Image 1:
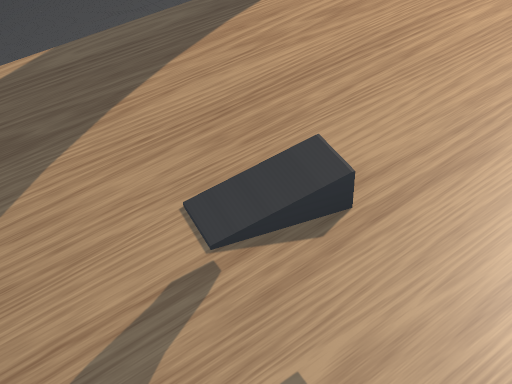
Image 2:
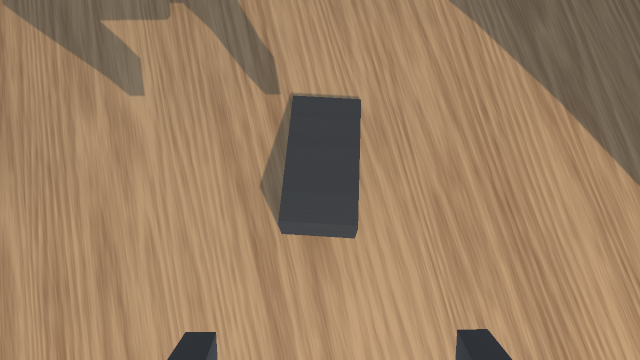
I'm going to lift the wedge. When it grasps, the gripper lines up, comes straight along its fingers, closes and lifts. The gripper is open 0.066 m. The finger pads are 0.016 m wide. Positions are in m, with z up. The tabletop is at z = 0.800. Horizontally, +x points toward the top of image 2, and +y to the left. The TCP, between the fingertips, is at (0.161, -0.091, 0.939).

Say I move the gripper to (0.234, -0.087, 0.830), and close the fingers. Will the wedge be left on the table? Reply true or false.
true

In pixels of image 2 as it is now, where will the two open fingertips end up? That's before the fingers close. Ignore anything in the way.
(260, 201) and (386, 200)
